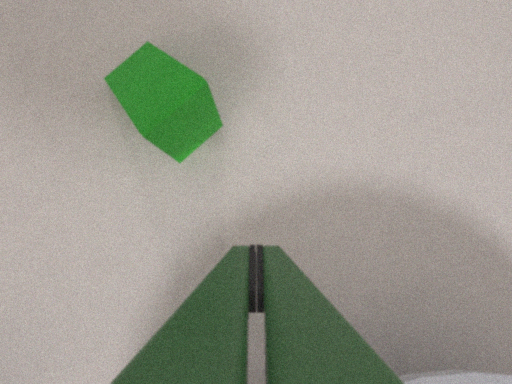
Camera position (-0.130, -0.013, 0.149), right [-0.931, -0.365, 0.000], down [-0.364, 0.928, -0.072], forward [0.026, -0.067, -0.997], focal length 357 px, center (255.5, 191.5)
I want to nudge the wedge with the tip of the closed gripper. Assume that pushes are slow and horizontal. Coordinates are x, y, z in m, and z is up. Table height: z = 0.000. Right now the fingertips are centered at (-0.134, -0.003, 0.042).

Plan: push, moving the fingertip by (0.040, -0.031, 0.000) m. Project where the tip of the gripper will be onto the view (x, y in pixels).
(172, 108)

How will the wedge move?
It slides along with almost no turn.
